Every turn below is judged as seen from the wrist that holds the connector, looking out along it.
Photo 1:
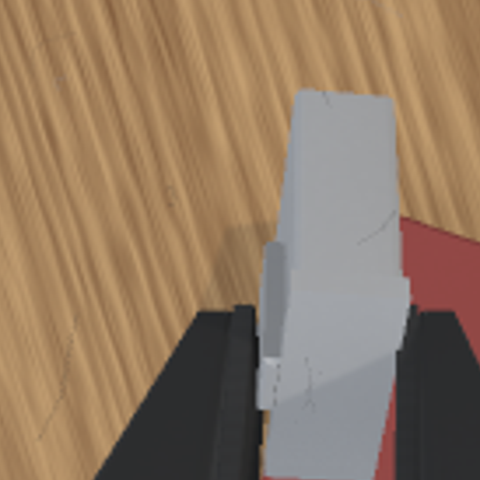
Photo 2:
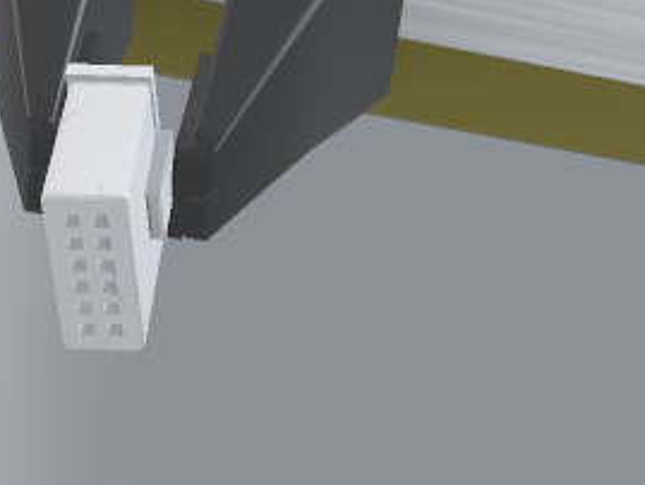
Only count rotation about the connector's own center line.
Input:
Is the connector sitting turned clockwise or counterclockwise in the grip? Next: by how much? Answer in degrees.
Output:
Clockwise, 8.8 deg
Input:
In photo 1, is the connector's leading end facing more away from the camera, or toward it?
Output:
Away
